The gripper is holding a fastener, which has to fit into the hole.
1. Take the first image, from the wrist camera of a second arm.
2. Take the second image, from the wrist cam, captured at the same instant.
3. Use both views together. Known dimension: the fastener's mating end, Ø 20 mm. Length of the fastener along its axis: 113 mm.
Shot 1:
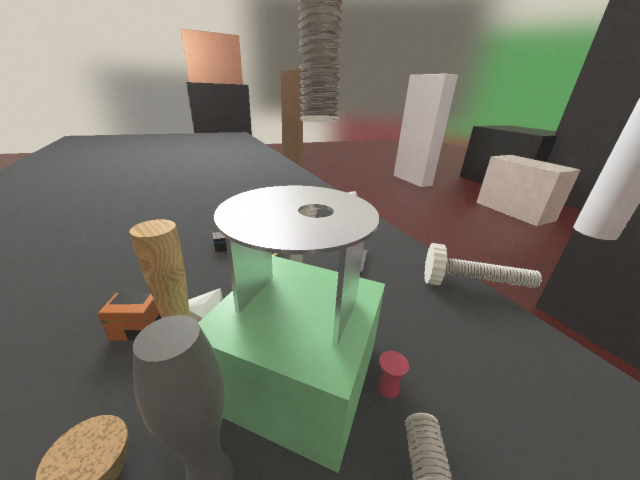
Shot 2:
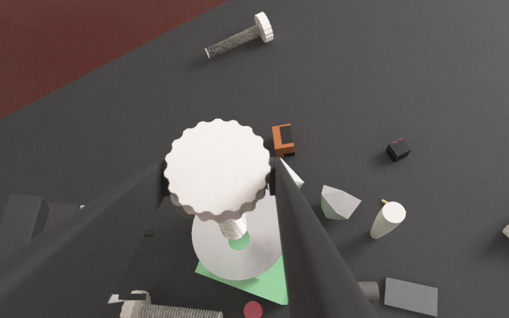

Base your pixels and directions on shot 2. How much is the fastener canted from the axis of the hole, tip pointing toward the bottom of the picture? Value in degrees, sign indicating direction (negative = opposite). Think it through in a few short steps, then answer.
Tip at (233, 227)
50 mm back along its center line: (228, 207)
If it were straight, that would be at (215, 210)
The difference has a component of 3.1 px toward the top of the picture
At about 1.56 px/mm, that's 3.1 / 1.56 = 2.0 mm
Its rear end leans asin(2.0 / 50) = 2° that way, so its tip points toward the bottom of the picture
Final answer: 2
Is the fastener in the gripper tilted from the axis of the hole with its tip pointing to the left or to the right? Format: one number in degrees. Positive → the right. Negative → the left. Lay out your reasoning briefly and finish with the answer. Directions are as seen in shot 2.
Tip at (233, 227)
50 mm back along its center line: (228, 207)
If it were straight, that would be at (215, 210)
The difference has a component of 12.3 px to the right
At about 1.55 px/mm, that's 12.3 / 1.55 = 7.9 mm
Its rear end leans asin(7.9 / 50) = 9° that way, so its tip points to the left
Final answer: -9
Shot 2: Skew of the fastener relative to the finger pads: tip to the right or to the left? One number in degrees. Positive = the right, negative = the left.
0
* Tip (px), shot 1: (319, 120)
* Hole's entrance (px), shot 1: (316, 210)
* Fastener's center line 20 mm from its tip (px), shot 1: (319, 75)
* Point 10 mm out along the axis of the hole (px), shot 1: (316, 193)
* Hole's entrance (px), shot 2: (238, 239)
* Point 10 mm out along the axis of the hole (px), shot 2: (236, 236)
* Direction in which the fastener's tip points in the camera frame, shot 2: [0.01, 0.45, 0.89]
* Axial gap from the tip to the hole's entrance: 45.9 mm
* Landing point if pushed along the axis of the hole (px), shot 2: (245, 238)
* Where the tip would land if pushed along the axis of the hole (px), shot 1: (316, 206)
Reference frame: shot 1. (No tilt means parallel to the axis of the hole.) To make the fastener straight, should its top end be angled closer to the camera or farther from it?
It should be angled closer to the camera.
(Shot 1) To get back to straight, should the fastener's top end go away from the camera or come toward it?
Toward
